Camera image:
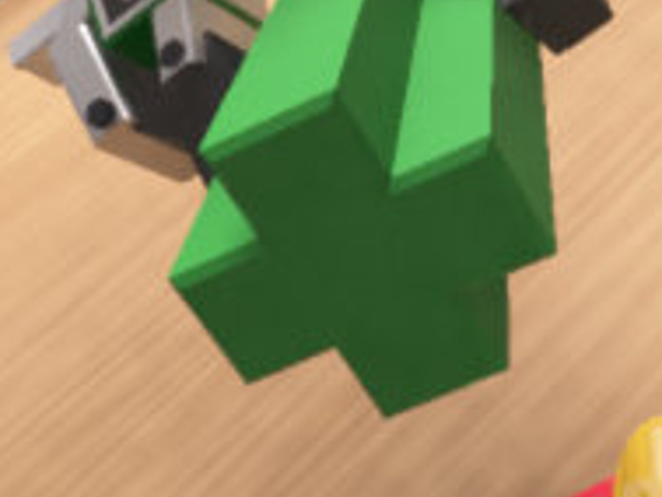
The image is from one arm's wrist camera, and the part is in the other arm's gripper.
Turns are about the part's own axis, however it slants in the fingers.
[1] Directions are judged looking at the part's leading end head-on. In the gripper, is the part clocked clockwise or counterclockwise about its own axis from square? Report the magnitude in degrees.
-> 11° clockwise

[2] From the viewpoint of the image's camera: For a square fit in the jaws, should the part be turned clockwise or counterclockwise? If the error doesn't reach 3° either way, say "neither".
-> counterclockwise

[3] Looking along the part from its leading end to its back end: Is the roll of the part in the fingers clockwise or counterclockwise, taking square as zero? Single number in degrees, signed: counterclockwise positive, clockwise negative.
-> -11

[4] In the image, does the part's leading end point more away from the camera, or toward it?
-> toward

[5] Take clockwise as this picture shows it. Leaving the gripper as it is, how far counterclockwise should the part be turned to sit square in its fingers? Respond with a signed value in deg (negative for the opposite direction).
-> 11
